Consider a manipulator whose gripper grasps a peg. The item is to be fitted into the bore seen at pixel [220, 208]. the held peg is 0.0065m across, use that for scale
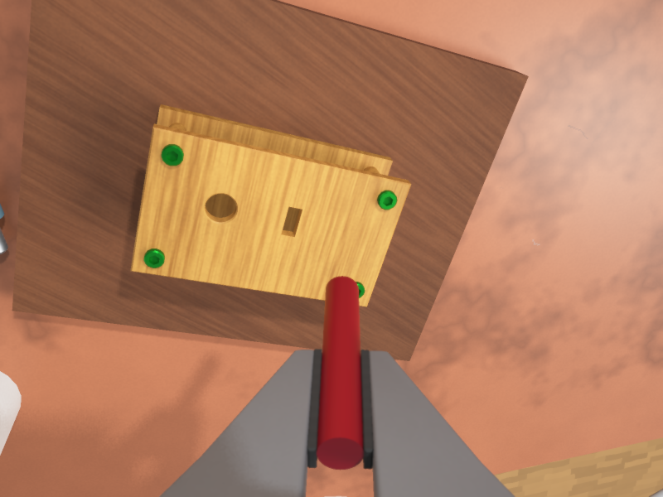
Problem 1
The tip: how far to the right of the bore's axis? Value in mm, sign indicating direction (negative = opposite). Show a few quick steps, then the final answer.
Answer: Tip at [342, 289], bore at [220, 208]
Gap along the axis ≈ 44.1 mm
Pushed straight in, it lands at [310, 202]
Its miss has a component of 89.3 px to the right
Scale that way ≈ 3.85 px/mm
Offset = 89.3 / 3.85 = 23.2 mm
Answer: 23.2
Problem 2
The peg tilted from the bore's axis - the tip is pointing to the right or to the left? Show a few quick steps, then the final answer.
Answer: Tip at [342, 289]
30 mm back along its center line: [340, 400]
If it were straight, that would be at [379, 392]
The difference has a component of 38.8 px to the left
At about 6.5 px/mm, that's 38.8 / 6.5 = 6.0 mm
Its back end leans asin(6.0 / 30) = 12° that way, so its tip points to the right
Answer: right
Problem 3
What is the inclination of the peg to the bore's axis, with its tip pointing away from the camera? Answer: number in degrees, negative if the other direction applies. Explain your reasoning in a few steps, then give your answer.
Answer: If it were straight, the peg would be seen about 34° from end-on
It's seen about 34° from end-on
Its back end leans 34 - 34 = 0°
Answer: 0
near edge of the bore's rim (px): [217, 194]
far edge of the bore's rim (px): [224, 222]
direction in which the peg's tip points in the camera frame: [0.02, -0.50, 0.86]
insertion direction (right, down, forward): [-0.17, -0.46, 0.87]
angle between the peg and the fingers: 0 deg
